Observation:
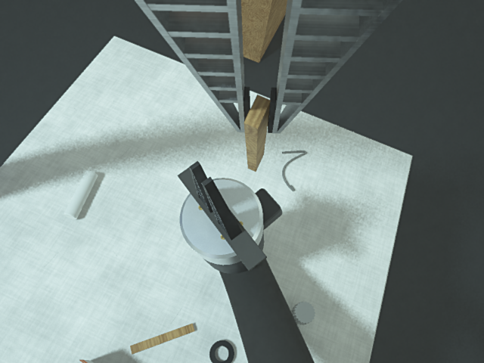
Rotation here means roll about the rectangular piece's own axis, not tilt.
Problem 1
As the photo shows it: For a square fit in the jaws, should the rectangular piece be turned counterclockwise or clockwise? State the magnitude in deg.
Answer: Counterclockwise, 22°

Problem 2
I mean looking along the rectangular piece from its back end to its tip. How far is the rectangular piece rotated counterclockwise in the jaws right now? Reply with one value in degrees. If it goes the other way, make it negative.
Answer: -22

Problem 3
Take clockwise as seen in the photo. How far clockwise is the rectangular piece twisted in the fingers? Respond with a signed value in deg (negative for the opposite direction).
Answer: 22

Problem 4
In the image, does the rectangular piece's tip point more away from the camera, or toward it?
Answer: Away
